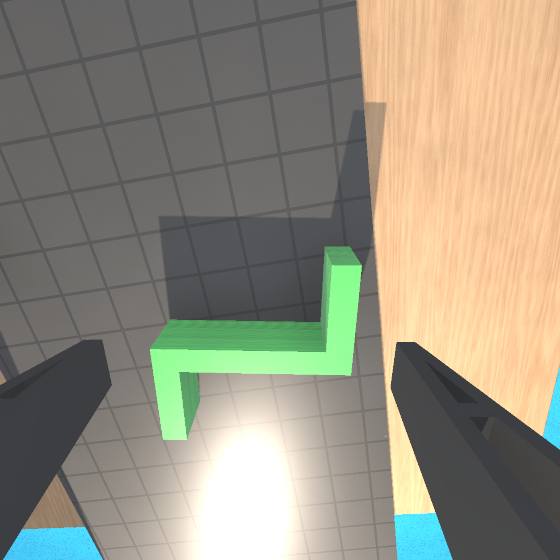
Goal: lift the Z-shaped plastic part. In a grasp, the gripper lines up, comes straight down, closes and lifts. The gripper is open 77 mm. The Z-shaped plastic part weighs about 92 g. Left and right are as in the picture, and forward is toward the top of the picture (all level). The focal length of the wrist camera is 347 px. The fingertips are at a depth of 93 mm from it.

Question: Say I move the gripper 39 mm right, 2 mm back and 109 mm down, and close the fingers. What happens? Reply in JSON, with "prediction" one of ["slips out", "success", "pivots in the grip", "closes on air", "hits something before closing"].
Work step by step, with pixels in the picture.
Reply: Open fingertips: (269, 254) and (407, 254)
Their height above the table: 7 mm
Way in: clear.
The fingers overlap it by 27 mm from their tips.
Width at the pads: 14 mm
Once gripped, the pads press on it head-on.
Weight: about 92 g
Center of mass: (254, 345), 71 mm horizontally from the middle of where it's gripped
The pads can hold that.
Answer: {"prediction": "success"}
